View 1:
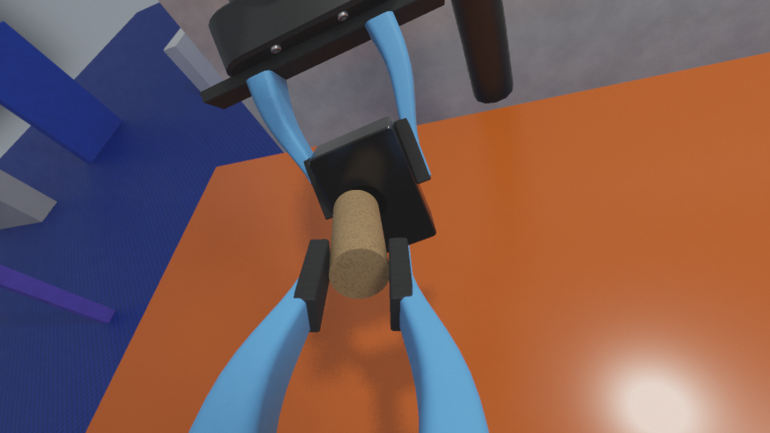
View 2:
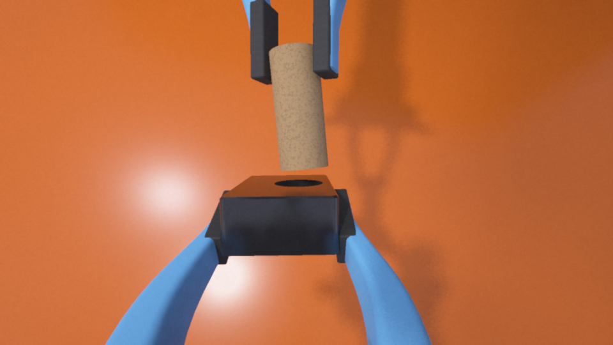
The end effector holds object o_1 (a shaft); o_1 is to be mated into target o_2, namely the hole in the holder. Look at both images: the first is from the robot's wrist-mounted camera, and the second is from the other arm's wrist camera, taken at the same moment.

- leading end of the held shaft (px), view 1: (356, 210)
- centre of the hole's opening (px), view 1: (364, 206)
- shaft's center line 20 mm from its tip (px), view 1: (357, 232)
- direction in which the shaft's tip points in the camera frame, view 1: [-0.09, -0.46, 0.88]
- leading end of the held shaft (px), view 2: (304, 167)
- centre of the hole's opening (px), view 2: (298, 182)
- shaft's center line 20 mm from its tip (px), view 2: (300, 121)
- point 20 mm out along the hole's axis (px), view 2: (297, 137)
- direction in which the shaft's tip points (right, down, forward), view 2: [0.09, 0.99, 0.08]
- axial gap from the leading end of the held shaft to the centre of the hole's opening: 6.9 mm
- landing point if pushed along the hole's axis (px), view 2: (304, 183)
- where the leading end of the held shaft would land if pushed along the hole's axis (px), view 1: (357, 204)
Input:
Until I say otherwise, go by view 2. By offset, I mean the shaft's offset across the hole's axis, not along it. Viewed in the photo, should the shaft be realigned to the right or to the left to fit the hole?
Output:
Left
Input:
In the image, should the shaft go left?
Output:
Yes
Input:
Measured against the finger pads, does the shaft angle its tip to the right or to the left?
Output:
right
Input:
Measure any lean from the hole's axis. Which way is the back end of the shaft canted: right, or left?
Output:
It's canted left.
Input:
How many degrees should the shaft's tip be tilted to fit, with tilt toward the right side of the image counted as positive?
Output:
-4°
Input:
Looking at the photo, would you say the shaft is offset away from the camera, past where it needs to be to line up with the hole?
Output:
No
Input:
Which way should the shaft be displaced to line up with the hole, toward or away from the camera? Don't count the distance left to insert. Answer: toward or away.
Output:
away
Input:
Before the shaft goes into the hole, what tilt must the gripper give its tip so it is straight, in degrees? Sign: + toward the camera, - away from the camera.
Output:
-2°
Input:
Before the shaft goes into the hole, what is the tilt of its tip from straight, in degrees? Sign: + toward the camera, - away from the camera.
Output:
+2°
